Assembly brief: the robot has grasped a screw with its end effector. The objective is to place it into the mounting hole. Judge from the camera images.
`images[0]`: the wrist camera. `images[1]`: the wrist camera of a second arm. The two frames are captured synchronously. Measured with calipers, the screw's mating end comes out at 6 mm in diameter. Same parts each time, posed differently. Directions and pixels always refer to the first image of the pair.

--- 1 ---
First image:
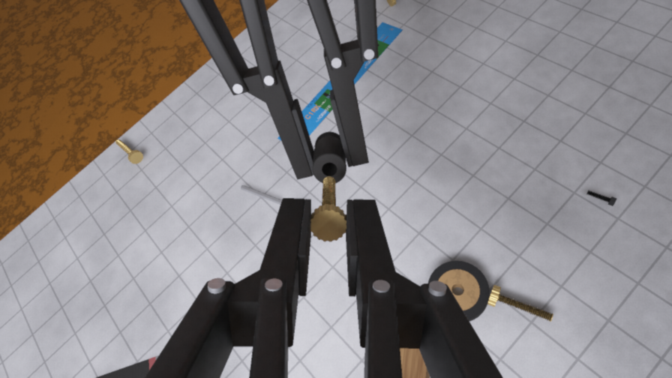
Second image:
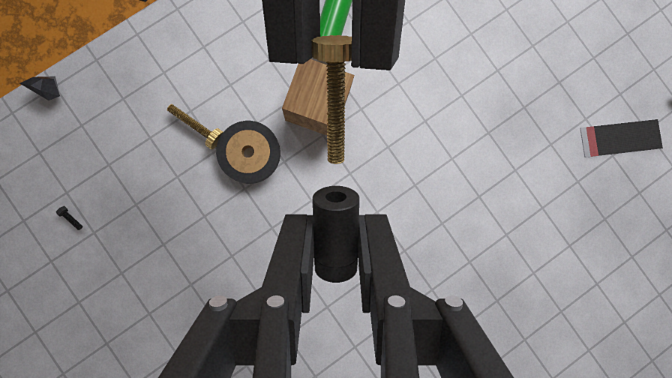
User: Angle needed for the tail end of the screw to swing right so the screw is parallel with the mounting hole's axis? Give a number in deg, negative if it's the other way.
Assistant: 0
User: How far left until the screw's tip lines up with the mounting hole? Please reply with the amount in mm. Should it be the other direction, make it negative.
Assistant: 0.0
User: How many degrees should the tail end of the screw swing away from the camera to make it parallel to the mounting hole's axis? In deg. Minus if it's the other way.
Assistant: 0
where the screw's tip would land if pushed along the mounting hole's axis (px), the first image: [329, 169]
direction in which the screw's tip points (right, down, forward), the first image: [-0.01, -0.44, 0.90]

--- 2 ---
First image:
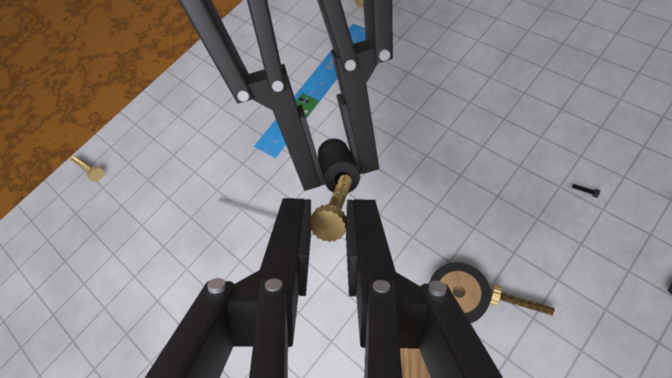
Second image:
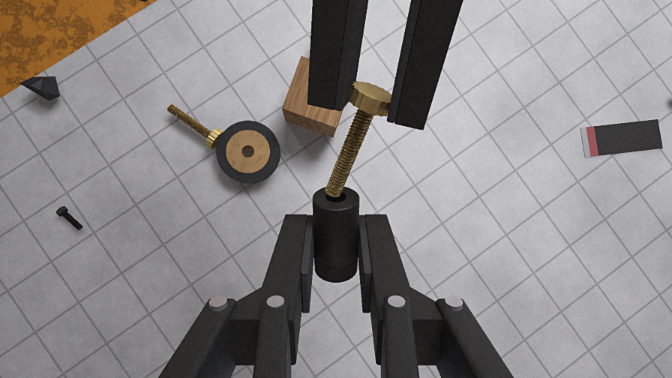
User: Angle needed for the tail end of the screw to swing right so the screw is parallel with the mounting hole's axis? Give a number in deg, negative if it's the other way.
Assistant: 19
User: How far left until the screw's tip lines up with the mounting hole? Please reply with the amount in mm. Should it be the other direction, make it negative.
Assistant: 1.2
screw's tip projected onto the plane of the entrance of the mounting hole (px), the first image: [345, 178]
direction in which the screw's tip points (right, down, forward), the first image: [0.20, -0.47, 0.86]
